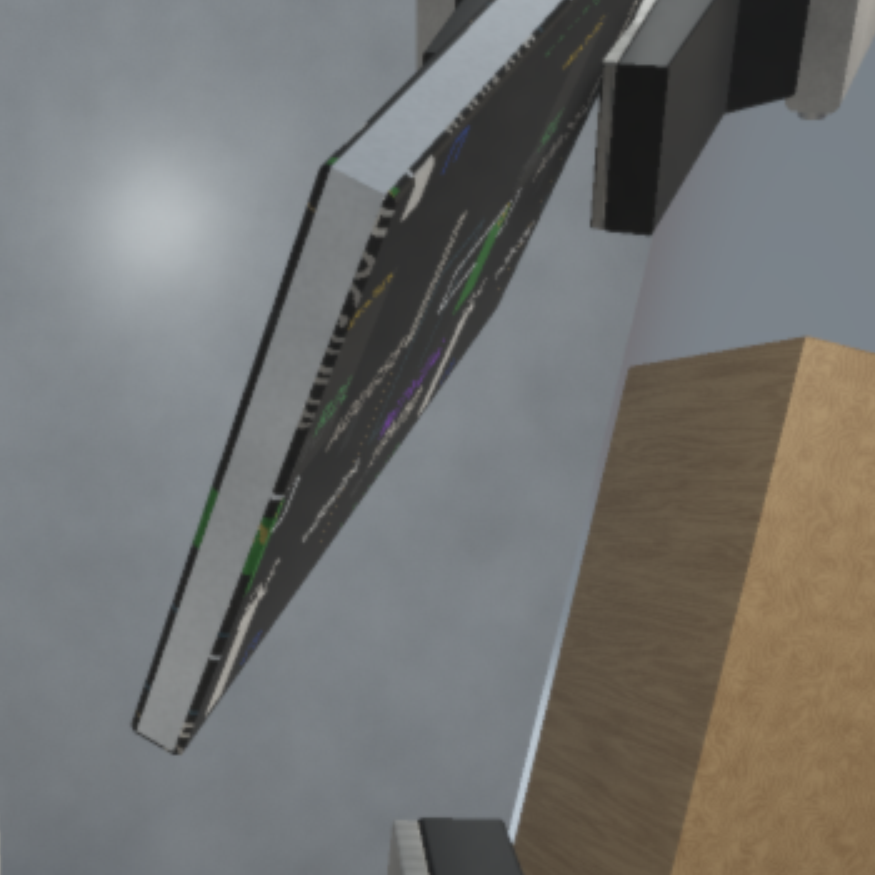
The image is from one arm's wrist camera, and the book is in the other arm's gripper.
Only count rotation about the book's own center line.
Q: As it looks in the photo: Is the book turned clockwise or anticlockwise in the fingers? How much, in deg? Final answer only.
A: clockwise, 21 deg
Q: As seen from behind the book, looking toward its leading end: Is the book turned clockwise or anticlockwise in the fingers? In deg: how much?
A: anticlockwise, 21 deg
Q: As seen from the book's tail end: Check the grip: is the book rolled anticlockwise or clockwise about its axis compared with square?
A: anticlockwise
